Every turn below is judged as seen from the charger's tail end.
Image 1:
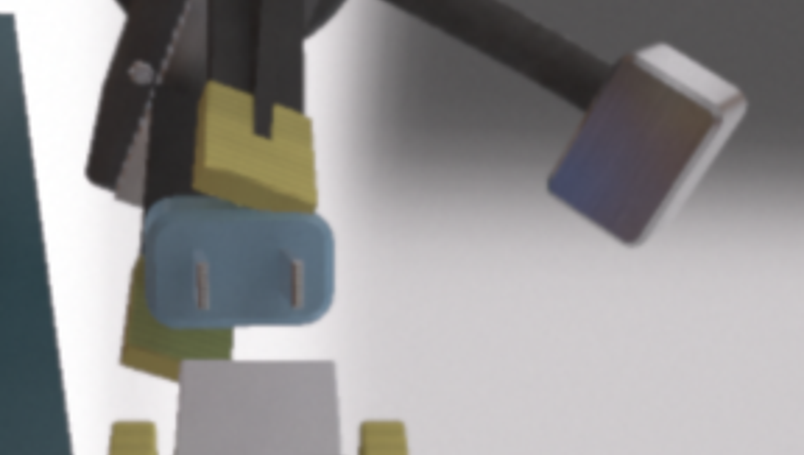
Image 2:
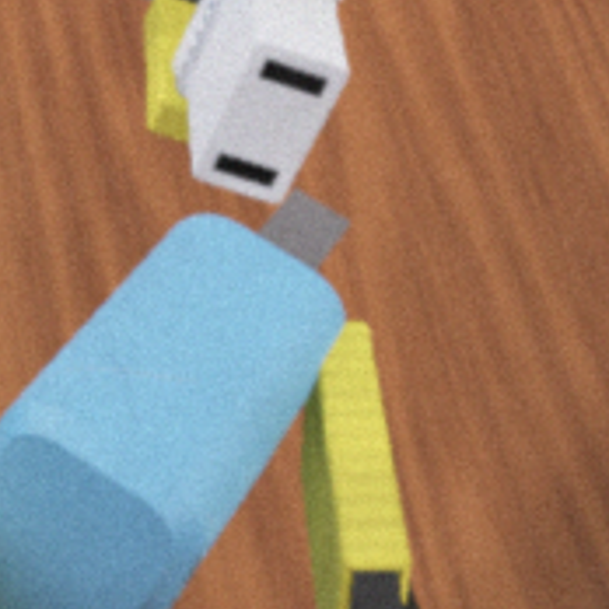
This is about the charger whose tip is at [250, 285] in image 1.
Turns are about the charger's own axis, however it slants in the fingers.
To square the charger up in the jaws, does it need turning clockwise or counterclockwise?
counterclockwise
